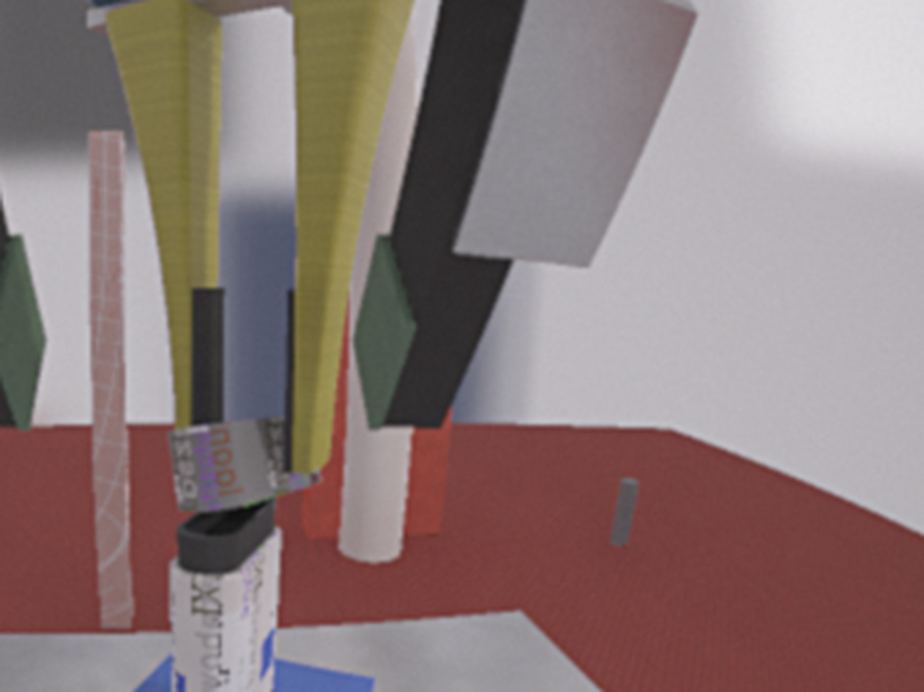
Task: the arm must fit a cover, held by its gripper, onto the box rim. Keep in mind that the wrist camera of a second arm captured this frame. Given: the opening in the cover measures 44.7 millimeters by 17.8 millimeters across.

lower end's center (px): (254, 495)
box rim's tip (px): (229, 512)
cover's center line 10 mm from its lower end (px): (248, 456)
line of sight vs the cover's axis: 84 deg
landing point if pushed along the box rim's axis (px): (253, 530)
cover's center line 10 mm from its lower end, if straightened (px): (255, 457)
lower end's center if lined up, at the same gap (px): (229, 478)
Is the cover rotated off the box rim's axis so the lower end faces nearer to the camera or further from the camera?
nearer
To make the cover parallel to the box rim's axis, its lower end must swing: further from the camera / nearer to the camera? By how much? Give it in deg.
12 deg further
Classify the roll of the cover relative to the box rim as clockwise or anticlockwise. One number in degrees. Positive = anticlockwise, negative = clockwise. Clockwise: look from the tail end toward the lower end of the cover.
-15
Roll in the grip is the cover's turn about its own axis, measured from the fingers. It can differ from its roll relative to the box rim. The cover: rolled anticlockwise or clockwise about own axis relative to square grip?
clockwise
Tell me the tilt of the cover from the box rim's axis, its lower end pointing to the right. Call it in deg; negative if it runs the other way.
9
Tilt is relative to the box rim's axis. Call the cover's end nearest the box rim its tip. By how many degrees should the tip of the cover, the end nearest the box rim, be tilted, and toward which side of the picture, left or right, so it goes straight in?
9° to the left
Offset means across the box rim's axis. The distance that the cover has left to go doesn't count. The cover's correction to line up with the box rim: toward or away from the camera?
Away
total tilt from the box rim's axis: 15 deg
